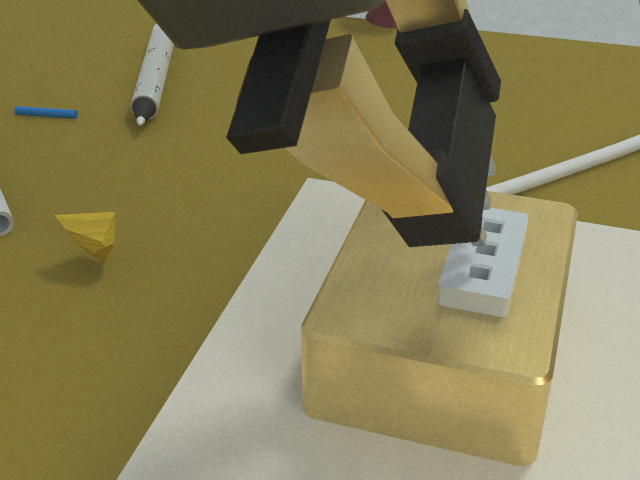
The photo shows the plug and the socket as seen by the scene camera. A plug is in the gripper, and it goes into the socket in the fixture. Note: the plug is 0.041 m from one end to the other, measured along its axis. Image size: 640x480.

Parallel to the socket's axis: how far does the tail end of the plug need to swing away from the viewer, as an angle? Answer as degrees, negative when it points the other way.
24

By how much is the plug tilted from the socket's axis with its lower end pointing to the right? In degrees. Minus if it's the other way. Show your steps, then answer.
Lower end at (484, 204)
30 mm back along its center line: (448, 140)
If it were straight, that would be at (496, 109)
The difference has a component of 43.4 px to the left
At about 3.84 px/mm, that's 43.4 / 3.84 = 11.3 mm
Its tail end leans asin(11.3 / 30) = 22° that way, so its lower end points to the right
=> 22

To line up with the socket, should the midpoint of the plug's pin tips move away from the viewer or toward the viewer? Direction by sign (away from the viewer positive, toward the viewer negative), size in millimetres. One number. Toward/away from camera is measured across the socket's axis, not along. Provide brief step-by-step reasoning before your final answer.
Lower end at (484, 204), socket at (485, 247)
Gap along the axis ≈ 14.2 mm
Pushed straight in, it lands at (480, 245)
Its miss has a component of 1.6 px away from the viewer
Scale that way ≈ 1.95 px/mm
Offset = 1.6 / 1.95 = 0.8 mm
=> -0.8

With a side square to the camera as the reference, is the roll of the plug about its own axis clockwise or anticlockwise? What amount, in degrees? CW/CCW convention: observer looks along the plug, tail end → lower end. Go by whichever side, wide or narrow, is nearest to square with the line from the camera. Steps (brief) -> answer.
Across its lower end, its midline runs from (478, 205) to (491, 204)
Square to the camera, that would run from (479, 207) to (490, 201)
So it's rolled about 30° clockwise
=> clockwise, 30°

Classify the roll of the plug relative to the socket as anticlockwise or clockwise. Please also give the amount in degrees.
0°

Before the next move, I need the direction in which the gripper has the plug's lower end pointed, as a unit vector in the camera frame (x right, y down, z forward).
[0.45, 0.53, 0.72]

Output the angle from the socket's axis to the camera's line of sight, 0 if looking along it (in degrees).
55°

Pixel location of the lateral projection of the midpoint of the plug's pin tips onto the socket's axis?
(490, 207)

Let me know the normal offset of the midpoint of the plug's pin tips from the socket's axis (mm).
1.9 mm
